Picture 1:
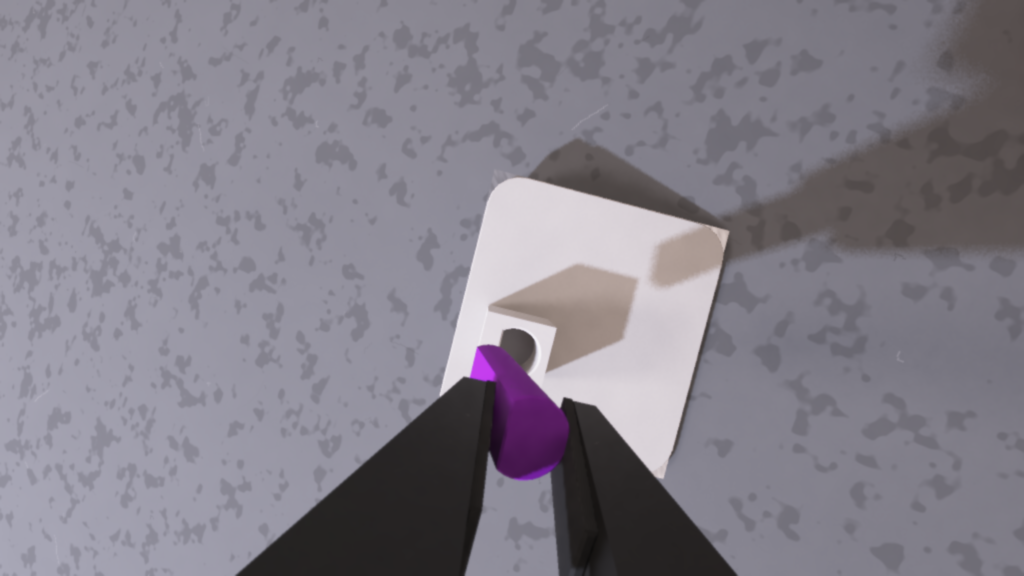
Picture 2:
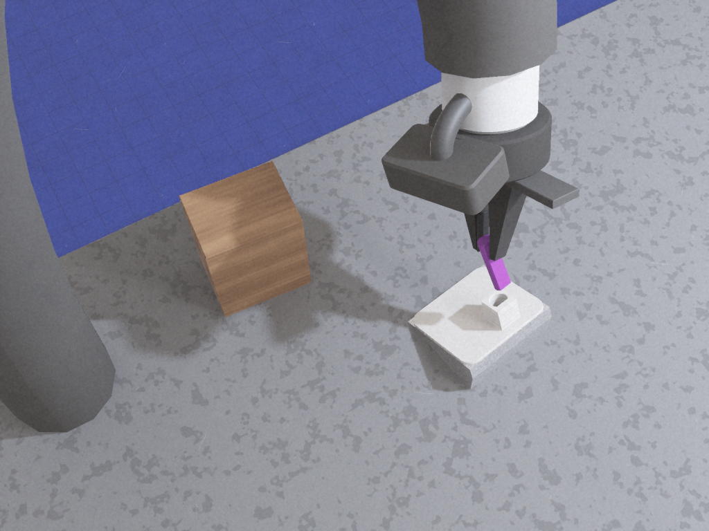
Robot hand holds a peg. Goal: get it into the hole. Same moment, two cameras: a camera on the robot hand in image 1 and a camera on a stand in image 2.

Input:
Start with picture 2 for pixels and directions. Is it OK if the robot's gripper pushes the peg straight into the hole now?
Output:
Not yet. Swing the peg's back end 5.9 degrees right and 6.7 degrees towards the camera, pivoting on its tip. Shift the peg 5.3 mm left and 3.9 mm away from the camera. Then push it straight in.
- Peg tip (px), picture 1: [486, 371]
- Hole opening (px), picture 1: [513, 353]
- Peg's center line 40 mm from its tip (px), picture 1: [526, 436]
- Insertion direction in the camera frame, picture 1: [-0.05, -0.05, 1.00]
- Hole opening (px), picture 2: [498, 299]
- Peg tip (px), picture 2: [502, 285]
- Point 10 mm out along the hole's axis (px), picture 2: [496, 290]
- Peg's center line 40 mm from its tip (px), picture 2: [485, 241]
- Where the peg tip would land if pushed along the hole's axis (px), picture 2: [506, 301]
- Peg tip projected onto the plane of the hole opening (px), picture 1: [487, 357]
